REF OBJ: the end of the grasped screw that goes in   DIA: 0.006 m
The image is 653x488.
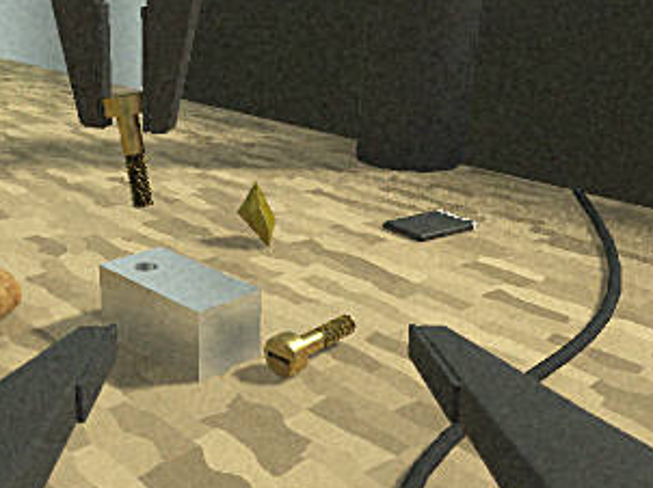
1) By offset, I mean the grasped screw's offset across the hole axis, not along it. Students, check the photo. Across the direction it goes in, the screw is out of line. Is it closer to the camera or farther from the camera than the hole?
Closer

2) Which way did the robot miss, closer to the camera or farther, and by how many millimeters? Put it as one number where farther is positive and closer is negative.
-6 mm

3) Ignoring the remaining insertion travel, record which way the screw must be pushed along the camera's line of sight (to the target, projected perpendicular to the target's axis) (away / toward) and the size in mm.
Away, 6 mm

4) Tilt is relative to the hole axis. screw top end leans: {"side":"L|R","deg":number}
{"side":"L","deg":8}

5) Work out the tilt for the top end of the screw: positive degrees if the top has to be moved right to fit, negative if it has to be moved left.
+8°

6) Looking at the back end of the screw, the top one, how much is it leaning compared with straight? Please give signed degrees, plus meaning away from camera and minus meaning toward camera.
+7°

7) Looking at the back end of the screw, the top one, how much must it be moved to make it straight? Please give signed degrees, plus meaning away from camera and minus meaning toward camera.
-7°
